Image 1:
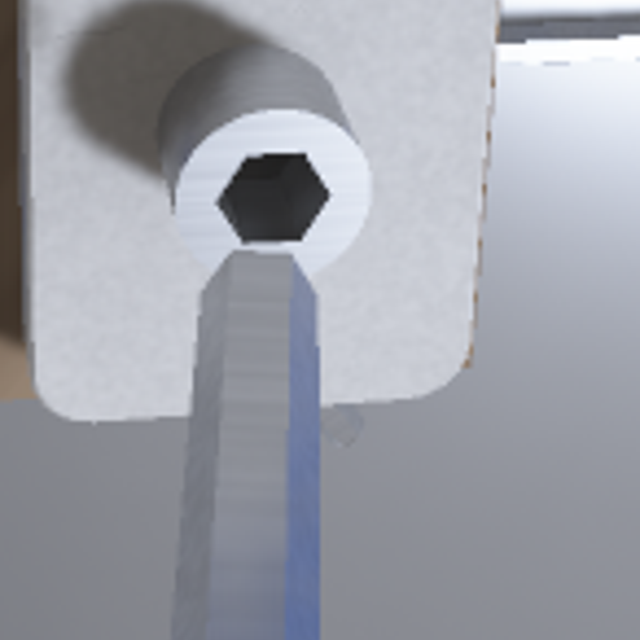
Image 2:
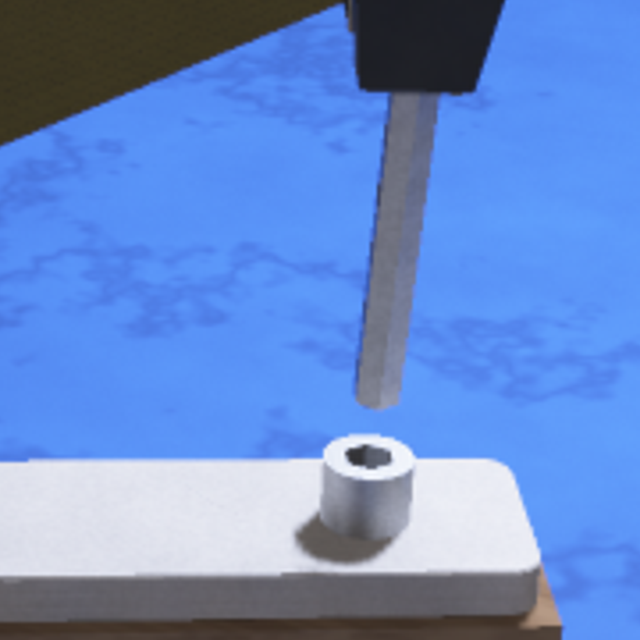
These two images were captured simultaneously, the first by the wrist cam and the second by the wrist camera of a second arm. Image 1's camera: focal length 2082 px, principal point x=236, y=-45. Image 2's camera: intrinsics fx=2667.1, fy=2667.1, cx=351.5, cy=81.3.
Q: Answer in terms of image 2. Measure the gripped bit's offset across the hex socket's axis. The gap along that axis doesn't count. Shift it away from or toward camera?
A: Away
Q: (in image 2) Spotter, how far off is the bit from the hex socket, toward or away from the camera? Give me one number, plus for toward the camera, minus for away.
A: +2.3 mm
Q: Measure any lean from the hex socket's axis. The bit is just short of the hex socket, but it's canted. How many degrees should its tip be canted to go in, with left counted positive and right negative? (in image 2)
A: -3°
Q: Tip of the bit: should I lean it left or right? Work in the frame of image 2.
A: Right.
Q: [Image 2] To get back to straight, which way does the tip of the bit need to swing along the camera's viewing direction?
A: Toward the camera
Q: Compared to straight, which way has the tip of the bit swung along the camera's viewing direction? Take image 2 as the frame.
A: Away from the camera
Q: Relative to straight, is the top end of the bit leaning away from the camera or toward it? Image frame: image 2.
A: It leans 11 degrees toward the camera.
